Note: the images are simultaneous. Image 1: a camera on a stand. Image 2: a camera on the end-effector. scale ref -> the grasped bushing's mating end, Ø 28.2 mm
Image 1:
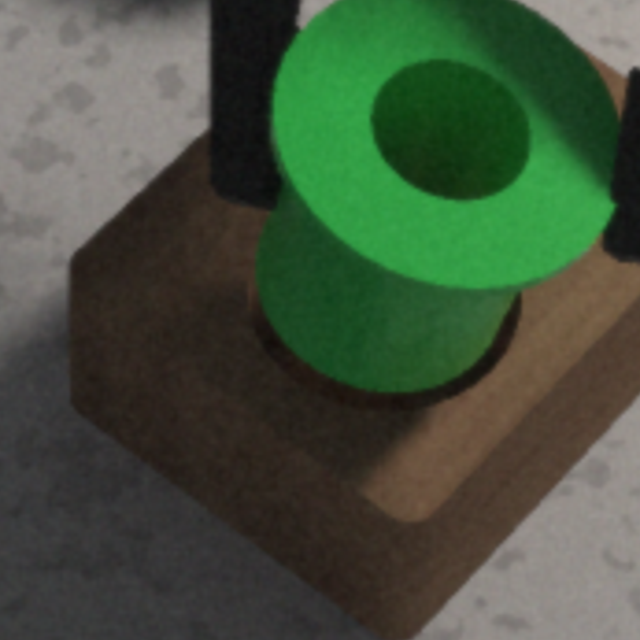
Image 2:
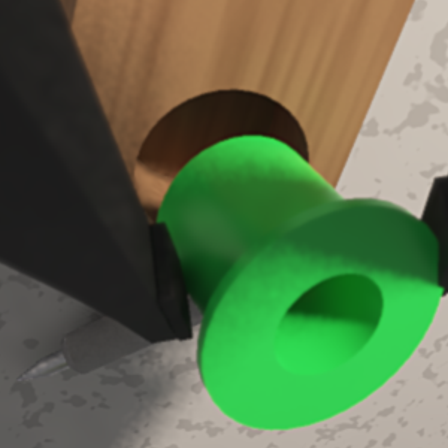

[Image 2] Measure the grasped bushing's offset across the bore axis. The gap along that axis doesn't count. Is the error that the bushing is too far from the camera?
Yes
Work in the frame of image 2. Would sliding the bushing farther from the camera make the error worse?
Yes
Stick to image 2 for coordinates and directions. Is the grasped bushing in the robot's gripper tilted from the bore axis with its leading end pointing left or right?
left
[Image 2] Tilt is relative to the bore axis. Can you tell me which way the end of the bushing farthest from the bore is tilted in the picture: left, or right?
Right
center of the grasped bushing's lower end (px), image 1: (380, 279)
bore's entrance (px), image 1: (385, 293)
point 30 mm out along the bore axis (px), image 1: (399, 141)
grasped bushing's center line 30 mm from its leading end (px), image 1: (447, 138)
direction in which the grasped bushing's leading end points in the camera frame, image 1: [-0.29, 0.55, 0.78]
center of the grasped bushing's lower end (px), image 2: (236, 213)
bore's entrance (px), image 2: (224, 171)
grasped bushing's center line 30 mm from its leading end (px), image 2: (323, 318)
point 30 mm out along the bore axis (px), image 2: (268, 276)
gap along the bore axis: 8.1 mm
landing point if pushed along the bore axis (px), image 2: (226, 188)
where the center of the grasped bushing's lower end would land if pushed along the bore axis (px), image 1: (376, 318)
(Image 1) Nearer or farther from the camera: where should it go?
farther
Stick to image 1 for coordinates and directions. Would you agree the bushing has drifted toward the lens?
Yes
